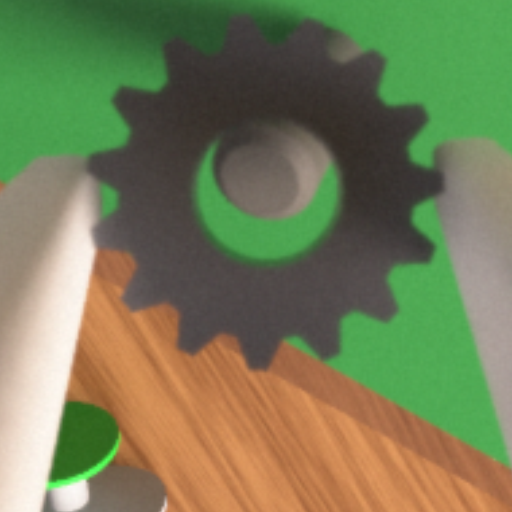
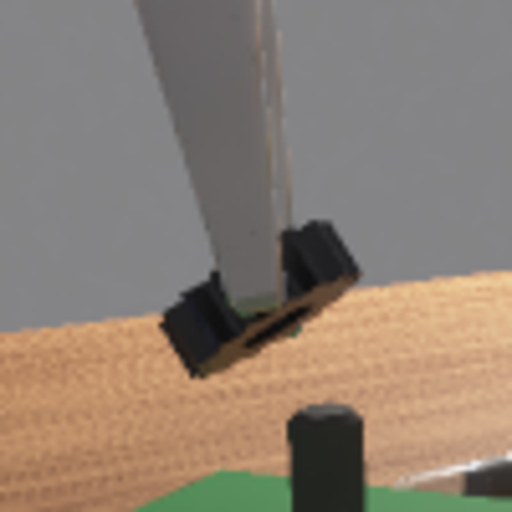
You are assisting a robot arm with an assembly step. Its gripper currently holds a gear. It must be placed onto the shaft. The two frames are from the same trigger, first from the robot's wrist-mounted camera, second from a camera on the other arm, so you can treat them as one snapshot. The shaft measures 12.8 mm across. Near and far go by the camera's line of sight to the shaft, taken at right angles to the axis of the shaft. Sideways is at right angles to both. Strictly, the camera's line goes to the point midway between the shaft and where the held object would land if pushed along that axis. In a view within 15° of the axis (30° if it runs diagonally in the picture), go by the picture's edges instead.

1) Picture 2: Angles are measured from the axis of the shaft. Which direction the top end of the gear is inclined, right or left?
It is inclined to the left.
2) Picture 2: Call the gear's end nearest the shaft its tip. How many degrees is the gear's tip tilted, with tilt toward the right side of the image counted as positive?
28°
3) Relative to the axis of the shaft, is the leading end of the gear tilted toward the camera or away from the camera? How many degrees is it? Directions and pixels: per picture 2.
Toward, 19°
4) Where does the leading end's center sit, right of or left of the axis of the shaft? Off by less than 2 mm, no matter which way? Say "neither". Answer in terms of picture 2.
Left
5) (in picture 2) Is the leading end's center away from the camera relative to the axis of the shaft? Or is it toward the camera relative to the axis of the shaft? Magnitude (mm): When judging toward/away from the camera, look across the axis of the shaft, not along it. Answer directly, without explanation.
Away, 6 mm
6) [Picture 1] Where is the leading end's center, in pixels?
[267, 189]
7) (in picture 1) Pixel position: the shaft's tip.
[259, 180]
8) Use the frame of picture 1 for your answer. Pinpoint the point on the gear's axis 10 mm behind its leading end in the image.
[267, 191]
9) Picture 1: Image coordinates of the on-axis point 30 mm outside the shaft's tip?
[172, 335]
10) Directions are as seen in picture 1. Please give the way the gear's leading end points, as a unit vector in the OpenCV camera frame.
[-0.10, 0.01, 1.00]
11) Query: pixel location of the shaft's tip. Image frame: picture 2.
[324, 409]
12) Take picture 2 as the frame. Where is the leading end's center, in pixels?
[278, 326]
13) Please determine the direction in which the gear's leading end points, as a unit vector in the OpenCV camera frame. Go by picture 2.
[0.53, 0.83, -0.14]
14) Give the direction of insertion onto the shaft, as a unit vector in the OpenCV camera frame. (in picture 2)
[0.04, 0.99, 0.13]
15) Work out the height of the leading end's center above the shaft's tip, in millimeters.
14 mm
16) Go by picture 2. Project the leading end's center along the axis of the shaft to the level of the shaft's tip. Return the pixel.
[282, 404]
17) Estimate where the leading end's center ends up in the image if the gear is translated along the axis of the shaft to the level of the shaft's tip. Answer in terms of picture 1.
[301, 128]
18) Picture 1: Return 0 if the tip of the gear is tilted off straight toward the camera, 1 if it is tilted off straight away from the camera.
1
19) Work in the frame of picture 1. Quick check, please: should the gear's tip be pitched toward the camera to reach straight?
Yes
